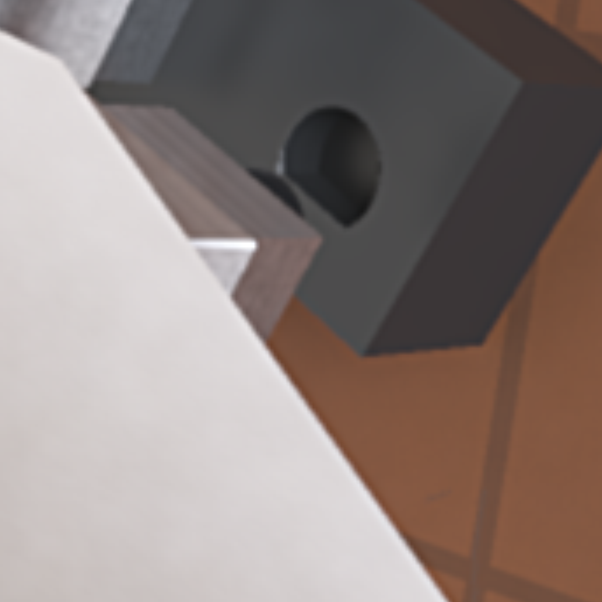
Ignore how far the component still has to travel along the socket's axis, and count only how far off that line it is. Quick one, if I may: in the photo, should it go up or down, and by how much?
Up, 5.5 mm
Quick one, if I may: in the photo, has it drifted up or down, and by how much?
Down, 5.5 mm
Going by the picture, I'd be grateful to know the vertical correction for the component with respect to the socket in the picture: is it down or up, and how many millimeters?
Up, 5.5 mm
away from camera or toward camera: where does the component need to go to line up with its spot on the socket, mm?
away from camera, 6.8 mm
